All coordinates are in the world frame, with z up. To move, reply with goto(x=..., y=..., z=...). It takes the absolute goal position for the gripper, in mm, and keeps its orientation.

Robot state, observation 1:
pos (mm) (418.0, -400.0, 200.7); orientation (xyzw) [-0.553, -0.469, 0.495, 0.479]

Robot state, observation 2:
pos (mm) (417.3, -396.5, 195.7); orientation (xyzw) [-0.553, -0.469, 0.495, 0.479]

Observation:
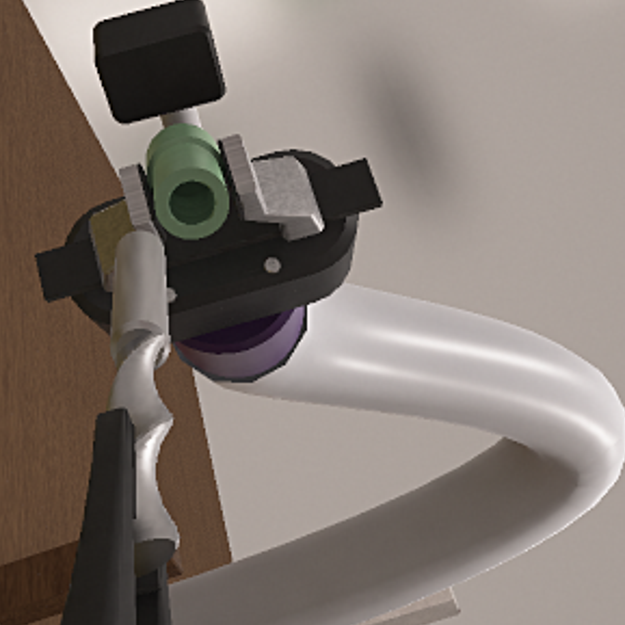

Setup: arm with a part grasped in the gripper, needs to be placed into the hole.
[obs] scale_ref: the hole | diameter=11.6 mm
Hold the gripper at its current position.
goto(x=417.3, y=-396.5, z=195.7)
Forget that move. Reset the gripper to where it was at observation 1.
goto(x=418.0, y=-400.0, z=200.7)
